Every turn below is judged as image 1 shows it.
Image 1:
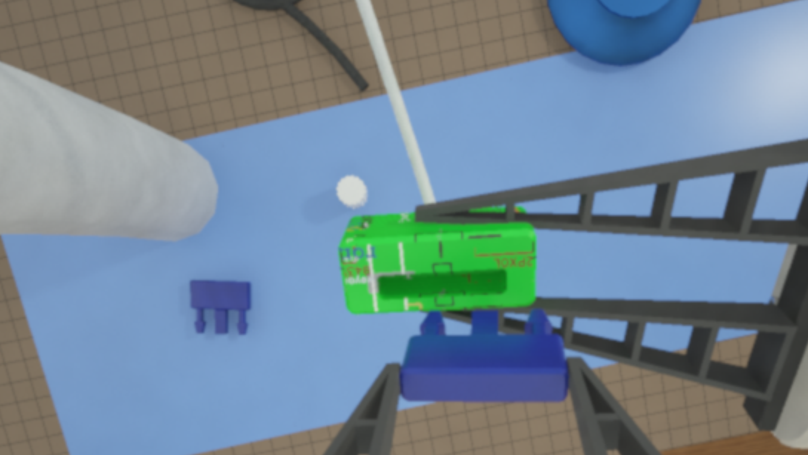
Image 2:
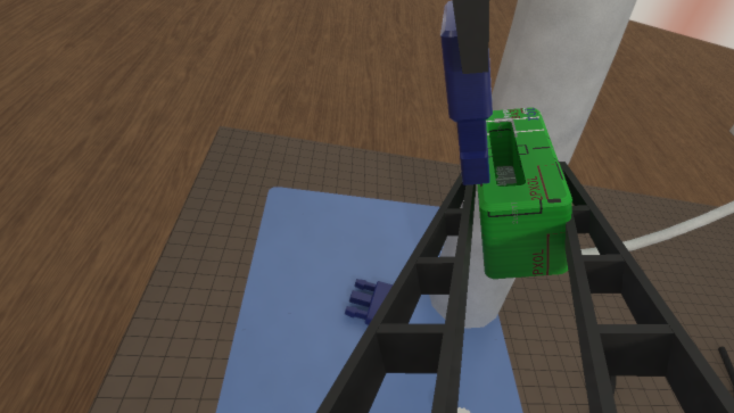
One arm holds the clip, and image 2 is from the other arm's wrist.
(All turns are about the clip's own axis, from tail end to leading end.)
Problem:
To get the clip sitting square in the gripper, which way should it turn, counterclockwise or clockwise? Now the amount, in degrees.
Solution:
counterclockwise, 0.7°
